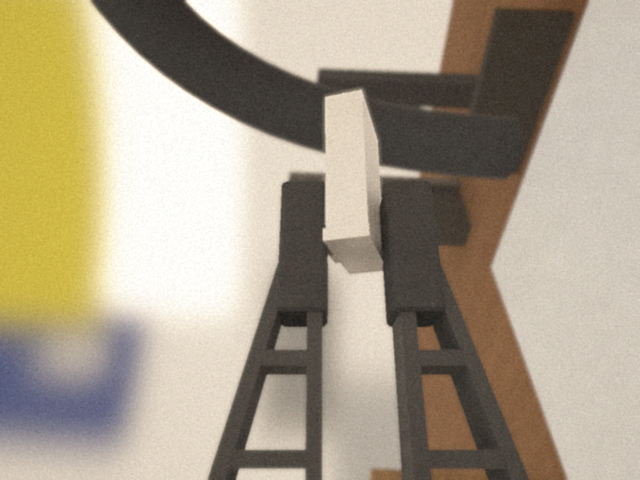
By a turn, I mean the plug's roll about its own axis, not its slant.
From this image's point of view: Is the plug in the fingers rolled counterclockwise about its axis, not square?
yes
